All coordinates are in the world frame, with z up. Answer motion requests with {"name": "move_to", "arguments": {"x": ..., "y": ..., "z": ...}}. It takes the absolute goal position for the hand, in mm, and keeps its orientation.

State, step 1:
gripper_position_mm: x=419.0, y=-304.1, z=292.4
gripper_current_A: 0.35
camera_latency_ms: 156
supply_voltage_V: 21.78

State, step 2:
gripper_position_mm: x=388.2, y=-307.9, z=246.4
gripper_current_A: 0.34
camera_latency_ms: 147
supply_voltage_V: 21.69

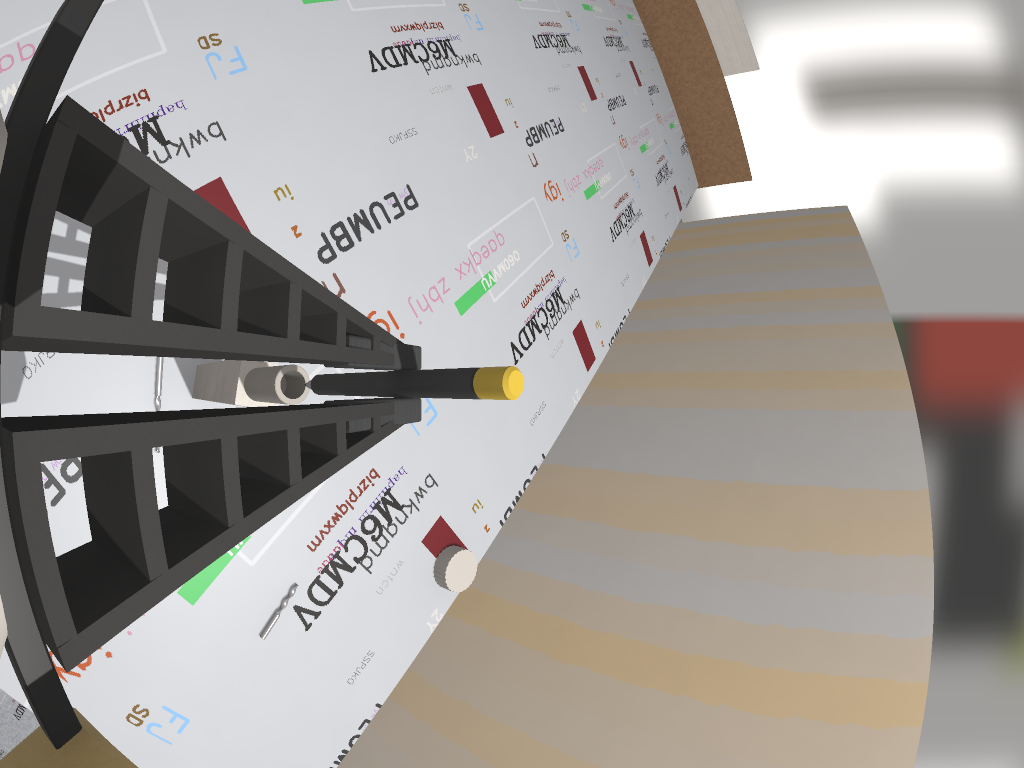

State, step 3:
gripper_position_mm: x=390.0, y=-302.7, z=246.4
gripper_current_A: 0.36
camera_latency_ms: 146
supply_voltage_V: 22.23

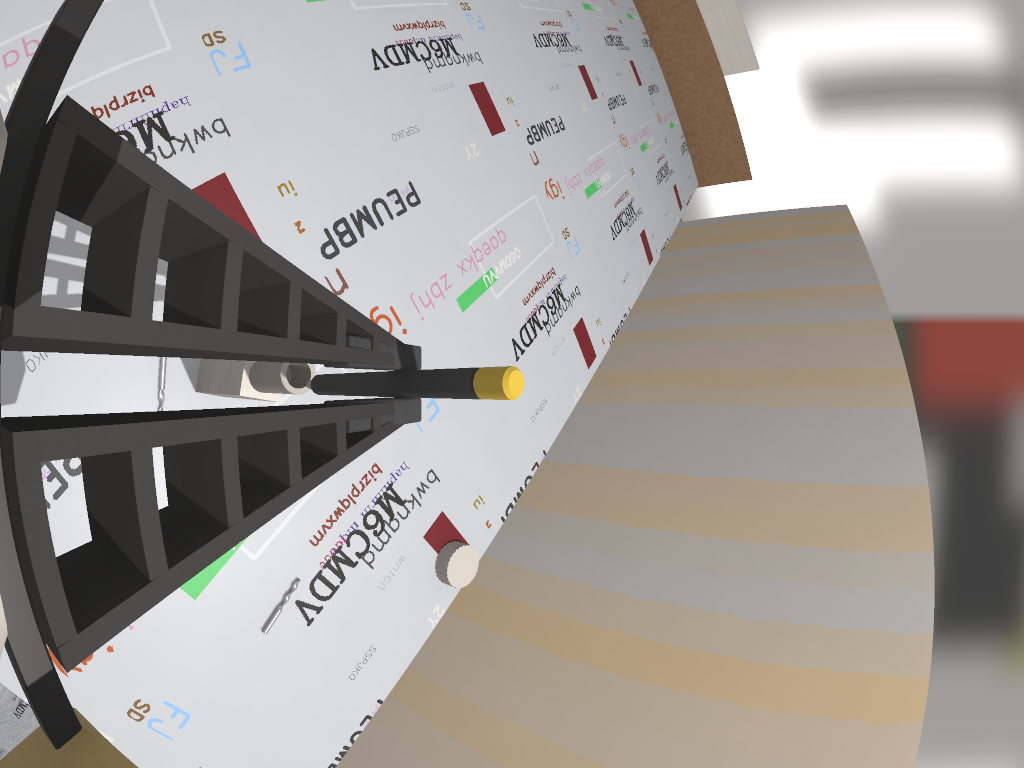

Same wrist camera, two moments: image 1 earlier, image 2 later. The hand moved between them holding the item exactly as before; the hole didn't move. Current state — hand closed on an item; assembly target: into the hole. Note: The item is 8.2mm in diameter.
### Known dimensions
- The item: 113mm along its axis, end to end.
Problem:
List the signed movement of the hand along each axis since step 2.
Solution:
x=1.8, y=5.2, z=0.0
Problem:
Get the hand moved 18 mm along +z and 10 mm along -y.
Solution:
{"name": "move_to", "arguments": {"x": 390.0, "y": -312.7, "z": 264.4}}
